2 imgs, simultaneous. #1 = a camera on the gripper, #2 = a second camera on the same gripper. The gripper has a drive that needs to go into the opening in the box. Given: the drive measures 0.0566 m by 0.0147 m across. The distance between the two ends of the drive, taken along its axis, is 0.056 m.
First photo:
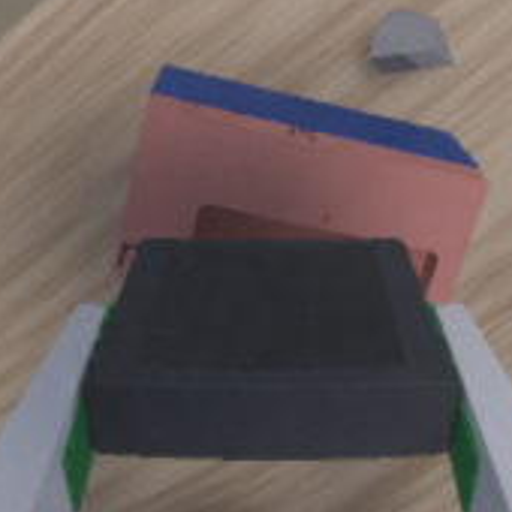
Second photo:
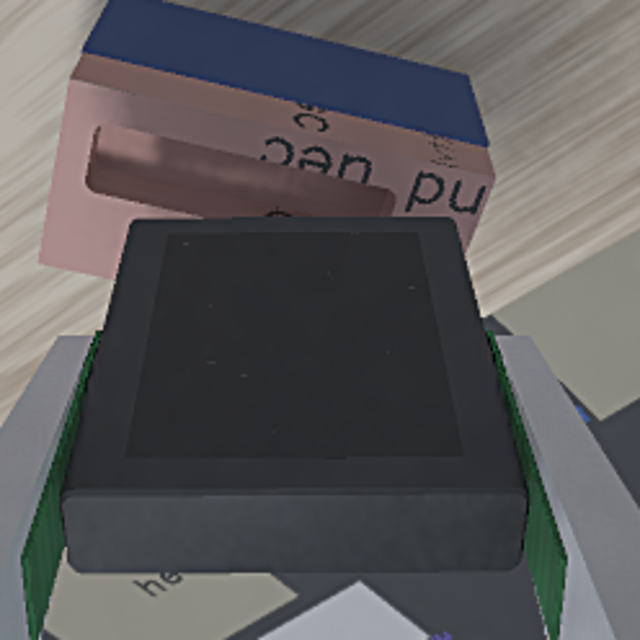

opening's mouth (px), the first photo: [314, 259]
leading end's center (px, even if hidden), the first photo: [272, 270]
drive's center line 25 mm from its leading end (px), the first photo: [271, 327]
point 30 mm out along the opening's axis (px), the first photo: [326, 322]
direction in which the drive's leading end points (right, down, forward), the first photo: [0.01, -0.18, 0.98]
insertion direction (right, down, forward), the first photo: [-0.03, -0.19, 0.98]
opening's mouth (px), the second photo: [240, 191]
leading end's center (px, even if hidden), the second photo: [292, 250]
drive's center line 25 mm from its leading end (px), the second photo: [293, 352]
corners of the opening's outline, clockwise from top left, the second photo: [96, 121], [399, 191], [376, 256], [83, 190]
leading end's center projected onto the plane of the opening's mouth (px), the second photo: [295, 208]
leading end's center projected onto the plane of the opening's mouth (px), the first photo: [270, 245]

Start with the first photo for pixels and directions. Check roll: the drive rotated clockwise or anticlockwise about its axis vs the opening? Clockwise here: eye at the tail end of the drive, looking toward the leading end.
anticlockwise

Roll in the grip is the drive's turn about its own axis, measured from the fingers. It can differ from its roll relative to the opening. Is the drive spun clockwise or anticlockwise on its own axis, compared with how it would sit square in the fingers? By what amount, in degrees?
0°

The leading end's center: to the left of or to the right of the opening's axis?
left

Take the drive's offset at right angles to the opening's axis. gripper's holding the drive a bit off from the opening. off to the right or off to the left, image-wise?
to the left

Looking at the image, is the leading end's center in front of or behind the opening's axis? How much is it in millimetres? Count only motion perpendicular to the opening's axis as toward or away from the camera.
4.9 mm in front
